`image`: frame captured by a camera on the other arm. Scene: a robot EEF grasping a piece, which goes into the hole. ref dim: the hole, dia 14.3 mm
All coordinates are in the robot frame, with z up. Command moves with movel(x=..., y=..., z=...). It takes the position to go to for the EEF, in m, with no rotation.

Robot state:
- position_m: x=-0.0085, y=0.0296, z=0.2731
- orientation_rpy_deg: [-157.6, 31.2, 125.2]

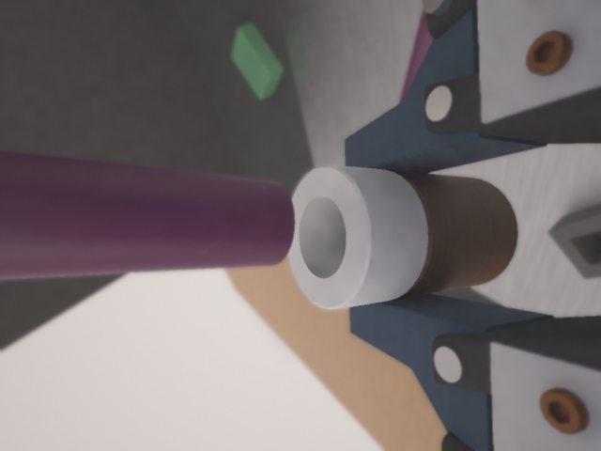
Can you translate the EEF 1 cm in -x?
movel(x=-0.0185, y=0.0296, z=0.2731)
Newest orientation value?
[-157.6, 31.2, 125.2]
